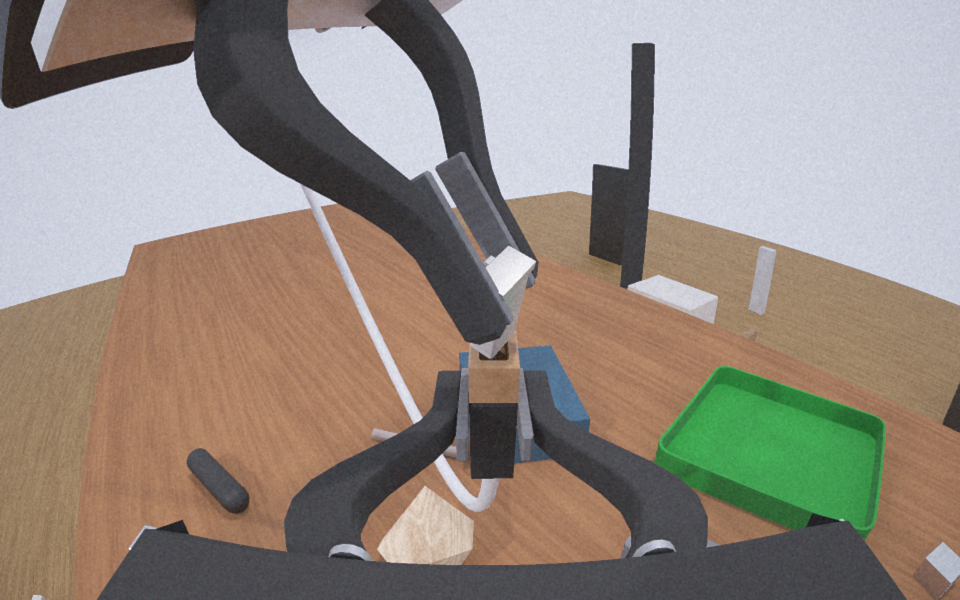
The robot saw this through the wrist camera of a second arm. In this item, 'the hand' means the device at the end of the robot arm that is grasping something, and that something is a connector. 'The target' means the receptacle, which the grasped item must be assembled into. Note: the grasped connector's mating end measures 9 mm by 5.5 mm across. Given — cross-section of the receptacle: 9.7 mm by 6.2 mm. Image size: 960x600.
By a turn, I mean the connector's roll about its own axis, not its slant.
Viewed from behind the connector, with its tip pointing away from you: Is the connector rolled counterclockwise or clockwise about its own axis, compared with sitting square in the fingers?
Clockwise
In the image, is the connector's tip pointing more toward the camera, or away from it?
Away
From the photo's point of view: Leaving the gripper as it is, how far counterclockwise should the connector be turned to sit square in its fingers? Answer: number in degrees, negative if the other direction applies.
+13
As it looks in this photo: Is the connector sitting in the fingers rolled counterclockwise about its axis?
No
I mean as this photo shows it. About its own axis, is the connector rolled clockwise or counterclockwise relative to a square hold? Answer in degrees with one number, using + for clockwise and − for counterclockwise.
+13
